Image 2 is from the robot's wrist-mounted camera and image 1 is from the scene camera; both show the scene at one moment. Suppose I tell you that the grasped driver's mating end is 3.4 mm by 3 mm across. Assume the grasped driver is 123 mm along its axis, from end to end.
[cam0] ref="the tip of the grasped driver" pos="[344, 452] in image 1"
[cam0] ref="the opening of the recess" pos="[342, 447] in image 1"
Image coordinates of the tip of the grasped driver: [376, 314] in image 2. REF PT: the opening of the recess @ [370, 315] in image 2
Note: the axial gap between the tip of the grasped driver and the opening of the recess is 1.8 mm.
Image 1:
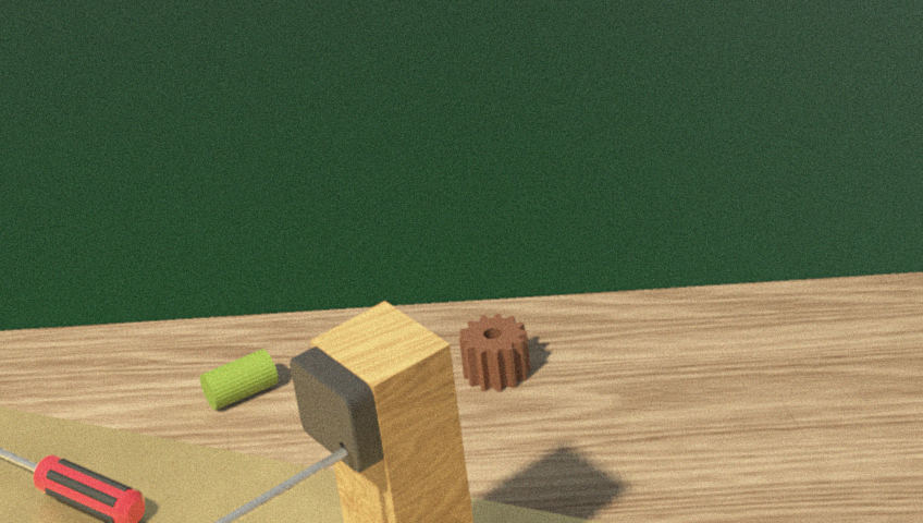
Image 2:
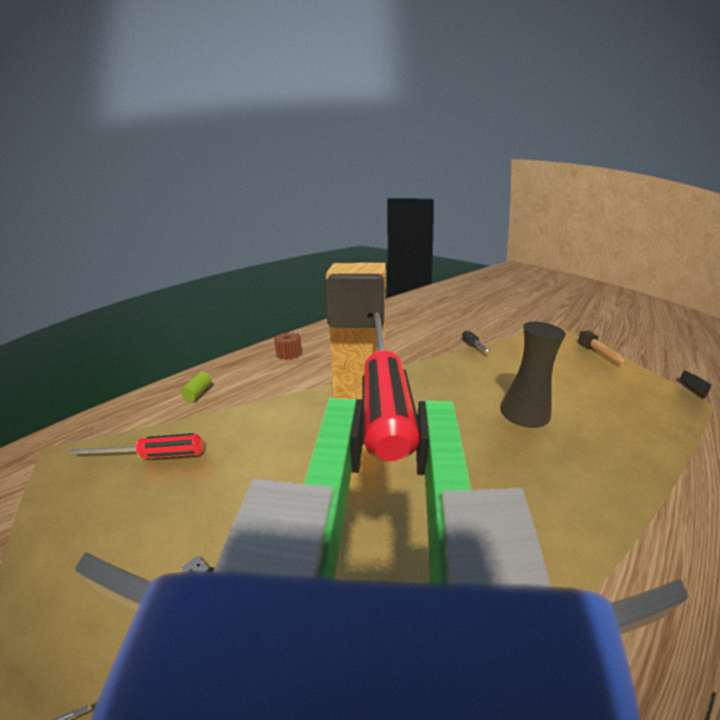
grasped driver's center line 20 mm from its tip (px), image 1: [296, 480]
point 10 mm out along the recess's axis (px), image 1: [318, 461]
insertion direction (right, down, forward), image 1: [0.78, -0.41, 0.48]
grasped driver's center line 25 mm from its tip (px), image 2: [378, 328]
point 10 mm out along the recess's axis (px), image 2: [369, 321]
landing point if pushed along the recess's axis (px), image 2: [376, 313]
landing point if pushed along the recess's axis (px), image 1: [349, 449]

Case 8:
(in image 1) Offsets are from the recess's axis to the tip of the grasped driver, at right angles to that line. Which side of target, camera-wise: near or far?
Near.

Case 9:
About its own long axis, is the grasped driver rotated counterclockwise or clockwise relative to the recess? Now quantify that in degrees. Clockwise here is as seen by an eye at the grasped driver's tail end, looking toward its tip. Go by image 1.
Hard to tell from this view: somewhere between 23 degrees clockwise and 19 degrees counterclockwise. I'd look again from closer, or from another side.

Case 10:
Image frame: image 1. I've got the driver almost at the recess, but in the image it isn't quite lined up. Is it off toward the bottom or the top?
bottom

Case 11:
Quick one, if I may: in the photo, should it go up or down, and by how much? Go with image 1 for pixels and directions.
Up, 1.8 mm

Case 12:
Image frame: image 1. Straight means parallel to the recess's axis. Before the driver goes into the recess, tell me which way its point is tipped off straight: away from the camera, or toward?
Away

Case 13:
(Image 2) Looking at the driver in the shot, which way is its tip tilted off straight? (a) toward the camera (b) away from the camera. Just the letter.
b

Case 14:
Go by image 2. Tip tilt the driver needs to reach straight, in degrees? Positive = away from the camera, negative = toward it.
-3°

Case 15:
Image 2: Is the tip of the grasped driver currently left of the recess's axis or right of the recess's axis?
right

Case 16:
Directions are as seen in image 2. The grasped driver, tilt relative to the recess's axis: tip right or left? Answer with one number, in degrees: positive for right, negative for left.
-3

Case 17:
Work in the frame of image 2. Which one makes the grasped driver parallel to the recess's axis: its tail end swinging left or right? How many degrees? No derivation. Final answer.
3 degrees left
